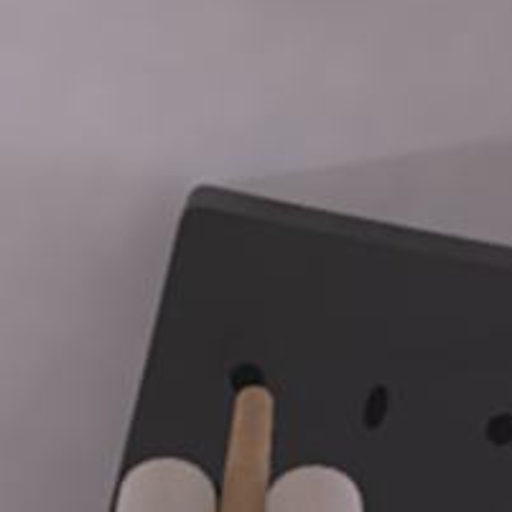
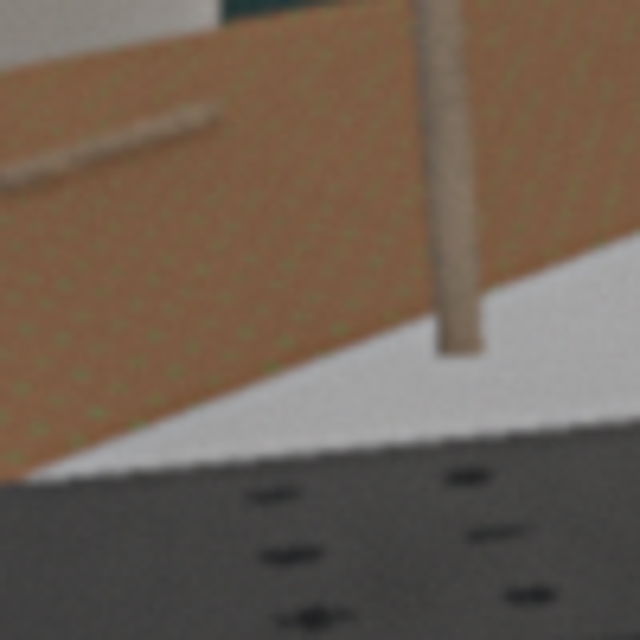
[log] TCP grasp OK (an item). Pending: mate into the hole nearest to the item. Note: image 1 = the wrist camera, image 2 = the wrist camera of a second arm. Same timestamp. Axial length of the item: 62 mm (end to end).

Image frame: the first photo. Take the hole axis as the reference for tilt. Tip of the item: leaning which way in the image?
Right
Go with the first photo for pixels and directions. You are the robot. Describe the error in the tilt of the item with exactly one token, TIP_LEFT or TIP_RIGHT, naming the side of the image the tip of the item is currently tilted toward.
TIP_RIGHT
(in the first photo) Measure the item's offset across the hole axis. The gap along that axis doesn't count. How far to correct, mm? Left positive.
0.9 mm
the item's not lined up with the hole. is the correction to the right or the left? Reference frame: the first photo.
to the left
